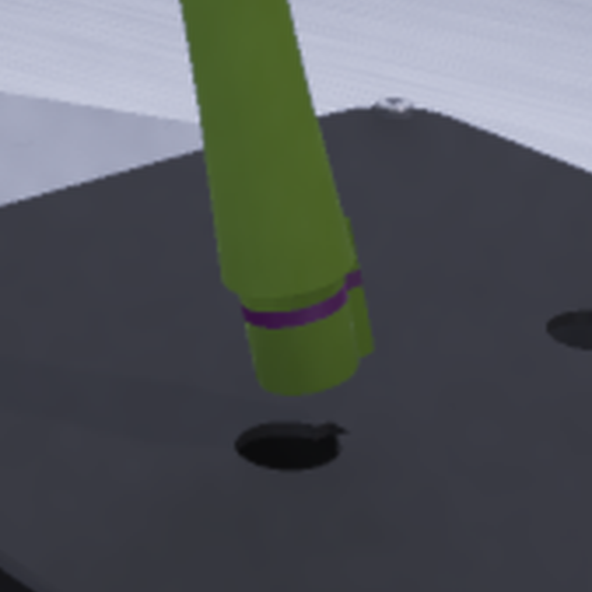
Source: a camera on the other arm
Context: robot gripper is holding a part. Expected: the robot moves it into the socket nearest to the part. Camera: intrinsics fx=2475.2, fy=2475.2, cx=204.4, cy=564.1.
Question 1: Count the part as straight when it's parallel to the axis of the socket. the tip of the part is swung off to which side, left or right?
right
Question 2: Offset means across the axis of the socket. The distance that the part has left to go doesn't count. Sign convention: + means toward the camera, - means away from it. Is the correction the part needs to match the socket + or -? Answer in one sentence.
The correction is +.
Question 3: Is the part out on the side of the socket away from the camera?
Yes
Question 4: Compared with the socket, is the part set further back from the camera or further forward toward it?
Further back
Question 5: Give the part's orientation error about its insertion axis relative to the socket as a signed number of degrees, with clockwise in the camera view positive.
12.5°
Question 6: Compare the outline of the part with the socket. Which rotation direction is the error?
Clockwise
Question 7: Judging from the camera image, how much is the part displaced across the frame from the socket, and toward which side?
1.8 mm toward the right
